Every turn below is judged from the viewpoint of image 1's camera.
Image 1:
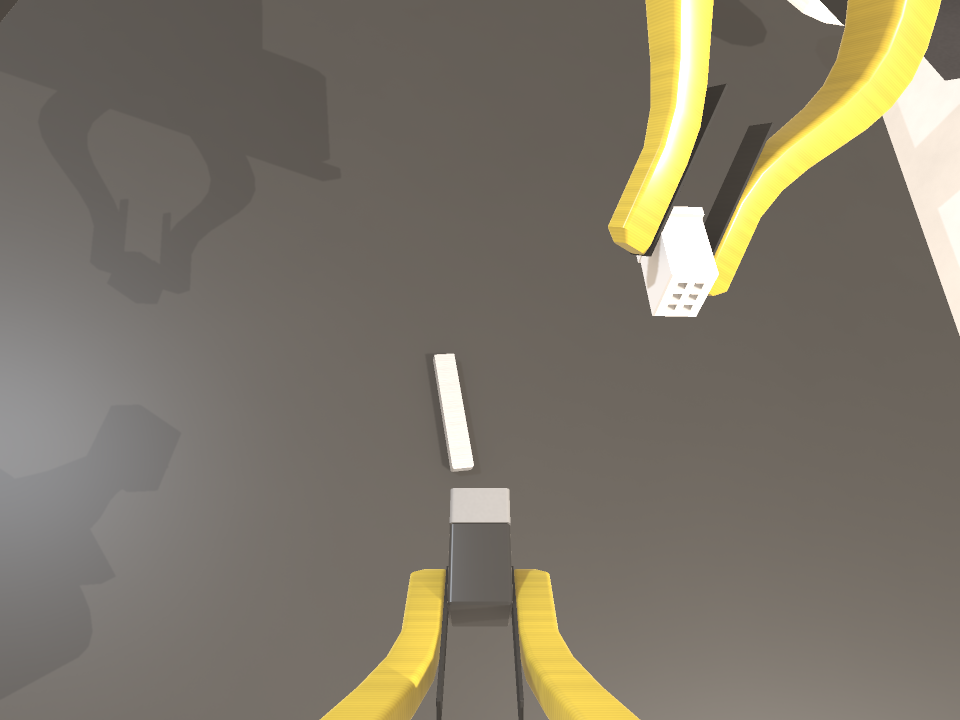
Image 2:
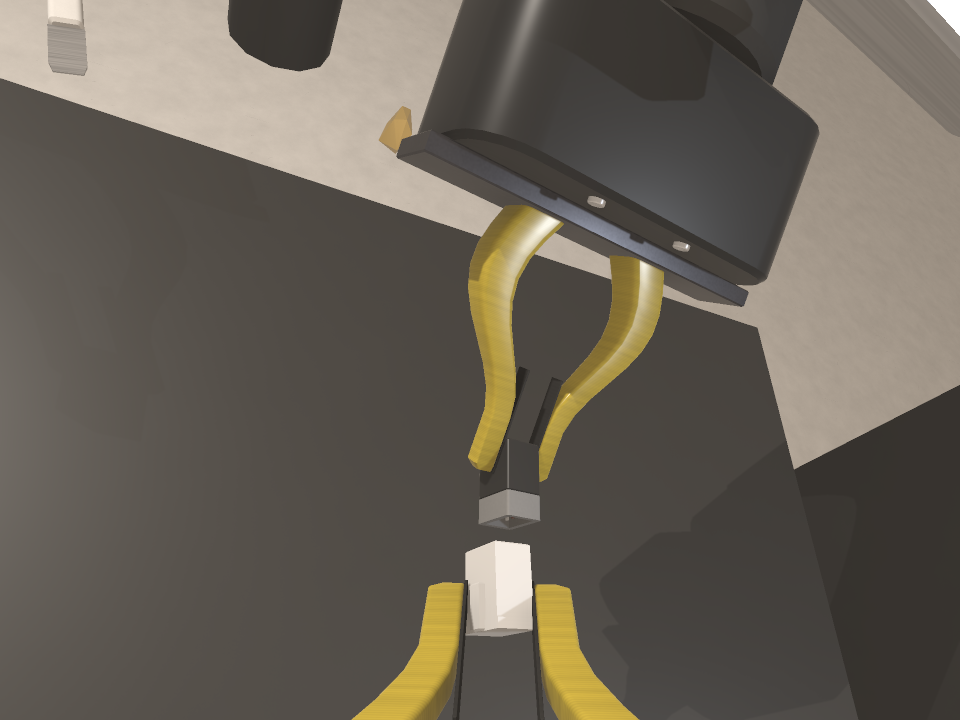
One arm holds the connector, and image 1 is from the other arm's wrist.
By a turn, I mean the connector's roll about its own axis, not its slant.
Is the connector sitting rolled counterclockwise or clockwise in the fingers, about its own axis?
counterclockwise
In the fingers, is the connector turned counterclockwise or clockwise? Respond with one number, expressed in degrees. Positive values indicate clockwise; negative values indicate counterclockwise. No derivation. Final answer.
-32
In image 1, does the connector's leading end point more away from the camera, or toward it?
toward
